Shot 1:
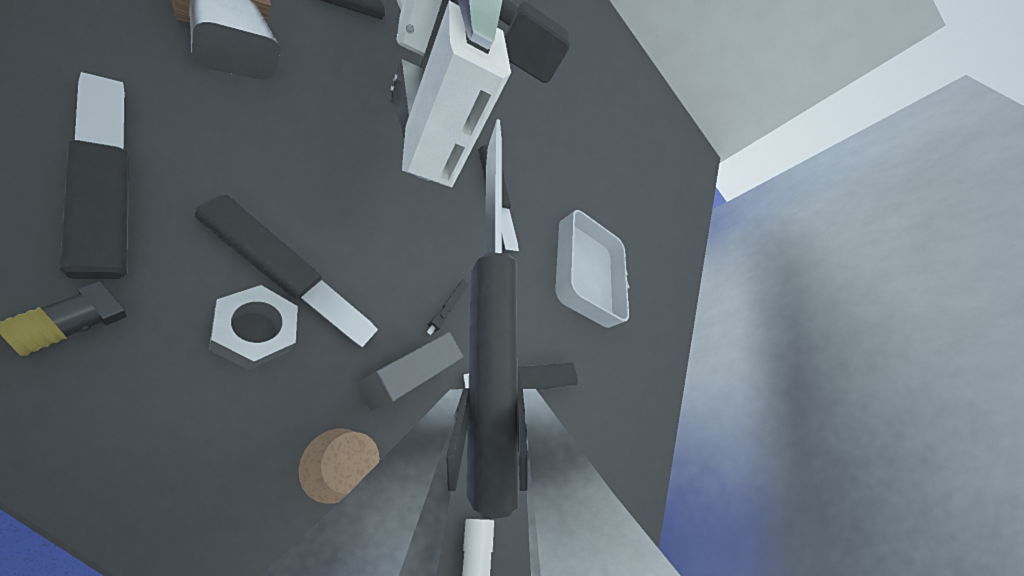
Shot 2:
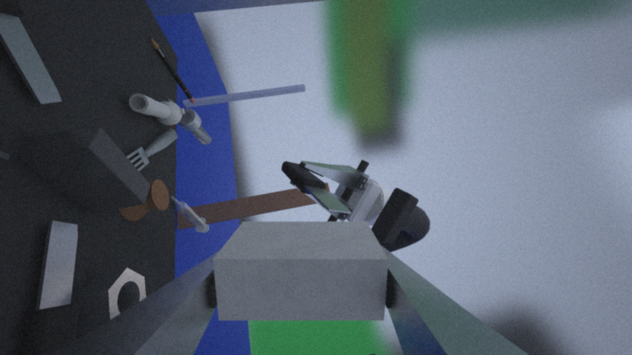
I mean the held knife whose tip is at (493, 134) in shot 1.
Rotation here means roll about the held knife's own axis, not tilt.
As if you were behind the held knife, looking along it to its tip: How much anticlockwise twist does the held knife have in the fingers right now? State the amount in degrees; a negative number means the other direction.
-14
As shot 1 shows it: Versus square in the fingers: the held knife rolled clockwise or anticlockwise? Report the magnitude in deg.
Clockwise, 14°
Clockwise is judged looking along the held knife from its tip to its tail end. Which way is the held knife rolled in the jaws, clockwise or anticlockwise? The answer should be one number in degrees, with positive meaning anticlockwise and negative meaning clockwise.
+14
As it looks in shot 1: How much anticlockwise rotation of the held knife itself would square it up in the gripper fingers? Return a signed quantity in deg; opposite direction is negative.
+14
